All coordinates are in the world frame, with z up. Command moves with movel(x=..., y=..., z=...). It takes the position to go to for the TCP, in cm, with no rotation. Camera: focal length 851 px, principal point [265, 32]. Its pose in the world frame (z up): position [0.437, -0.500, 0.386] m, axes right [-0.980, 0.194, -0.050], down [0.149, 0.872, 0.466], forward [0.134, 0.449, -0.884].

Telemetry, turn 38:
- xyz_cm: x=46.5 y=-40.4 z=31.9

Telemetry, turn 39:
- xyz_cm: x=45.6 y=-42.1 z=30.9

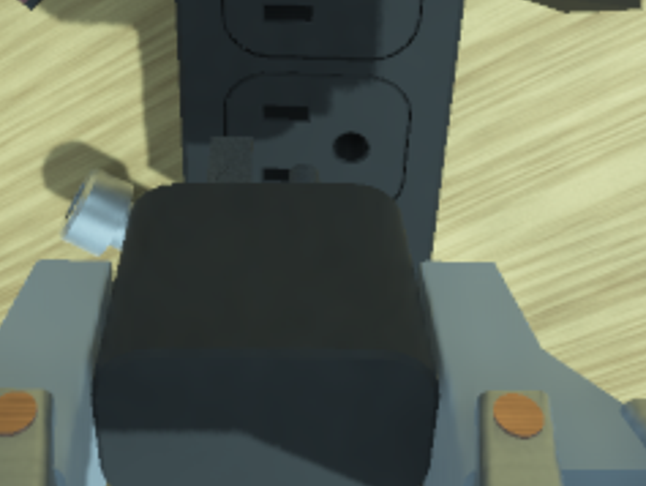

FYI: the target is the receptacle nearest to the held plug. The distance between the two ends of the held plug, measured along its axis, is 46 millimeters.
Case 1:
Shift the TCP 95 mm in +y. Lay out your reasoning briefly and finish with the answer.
Now at x=45.6 y=-42.1 z=30.9
Move by x=0.0 y=9.5 z=0.0
x: 45.6 + 0.0 = 45.6
y: -42.1 + 9.5 = -32.6
z: 30.9 + 0.0 = 30.9
Answer: movel(x=45.6, y=-32.6, z=30.9)
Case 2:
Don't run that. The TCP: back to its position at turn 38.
movel(x=46.5, y=-40.4, z=31.9)
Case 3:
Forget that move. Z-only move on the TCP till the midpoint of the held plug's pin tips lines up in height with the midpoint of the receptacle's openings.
movel(x=45.6, y=-42.1, z=29.8)
